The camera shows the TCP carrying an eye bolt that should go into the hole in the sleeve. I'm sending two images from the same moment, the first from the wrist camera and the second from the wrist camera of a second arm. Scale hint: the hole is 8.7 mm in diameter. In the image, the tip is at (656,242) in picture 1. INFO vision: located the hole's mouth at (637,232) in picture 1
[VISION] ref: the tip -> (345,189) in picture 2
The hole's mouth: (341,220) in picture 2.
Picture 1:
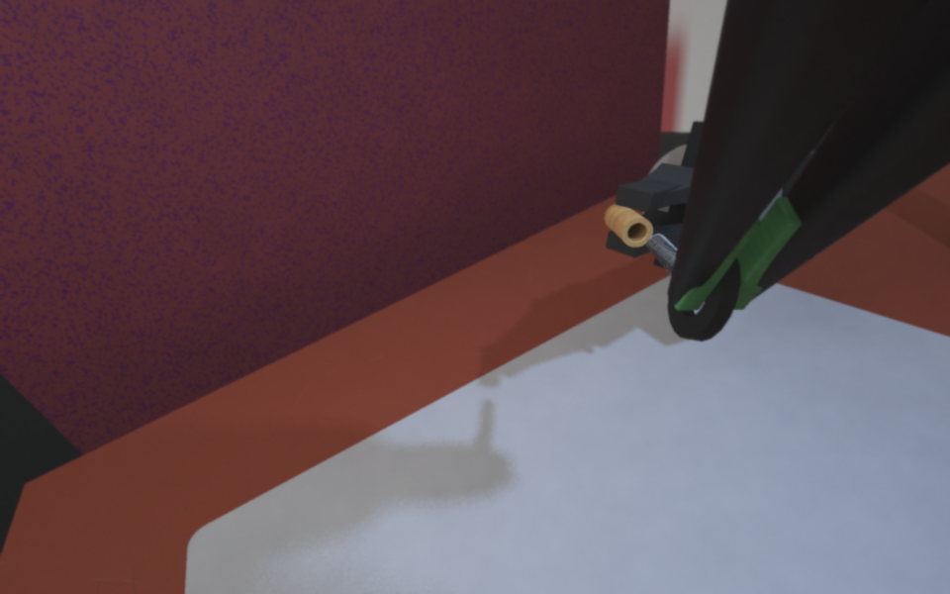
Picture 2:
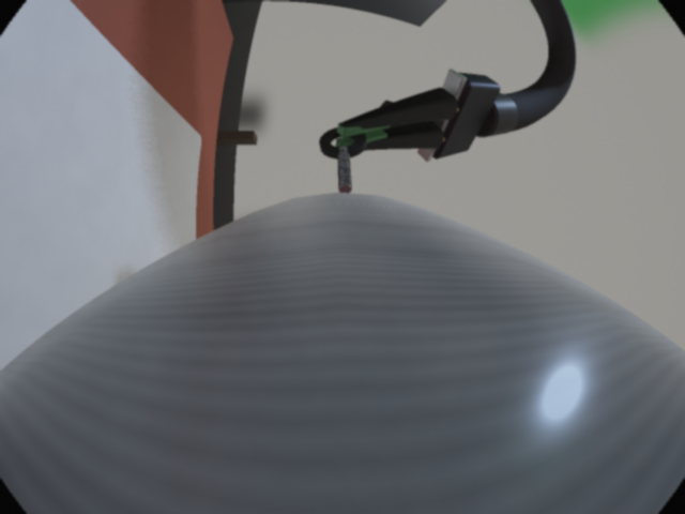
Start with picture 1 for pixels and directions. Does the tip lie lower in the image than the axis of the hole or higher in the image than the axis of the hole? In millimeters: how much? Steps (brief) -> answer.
Tip at (656,242), hole at (637,232)
Gap along the axis ≈ 19.8 mm
Pushed straight in, it lands at (641,230)
Its miss has a component of 2.1 px toward the top of the picture
Scale that way ≈ 2.13 px/mm
Offset = 2.1 / 2.13 = 1.0 mm
Answer: Higher, 1.0 mm
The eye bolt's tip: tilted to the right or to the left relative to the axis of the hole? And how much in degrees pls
Right, 2 deg
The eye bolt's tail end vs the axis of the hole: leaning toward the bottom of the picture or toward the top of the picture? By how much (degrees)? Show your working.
Tip at (656,242)
50 mm back along its center line: (706,297)
If it were straight, that would be at (713,287)
The difference has a component of 10.5 px toward the bottom of the picture
At about 3.05 px/mm, that's 10.5 / 3.05 = 3.4 mm
Its tail end leans asin(3.4 / 50) = 4° that way, so its tip points toward the top of the picture
Answer: Down, 4 deg
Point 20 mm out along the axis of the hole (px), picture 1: (652,244)
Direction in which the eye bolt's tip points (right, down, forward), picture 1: [0.09, -0.47, 0.88]
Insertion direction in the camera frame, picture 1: [0.07, -0.41, 0.91]
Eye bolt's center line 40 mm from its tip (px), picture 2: (343,146)
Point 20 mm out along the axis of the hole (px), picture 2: (343,191)
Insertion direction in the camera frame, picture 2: [-0.04, 0.90, -0.44]
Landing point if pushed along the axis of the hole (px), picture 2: (343,218)
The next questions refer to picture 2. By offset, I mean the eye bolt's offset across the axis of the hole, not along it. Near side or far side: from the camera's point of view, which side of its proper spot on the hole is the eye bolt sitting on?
Near side
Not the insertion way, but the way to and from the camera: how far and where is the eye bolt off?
1.5 mm too close to the camera
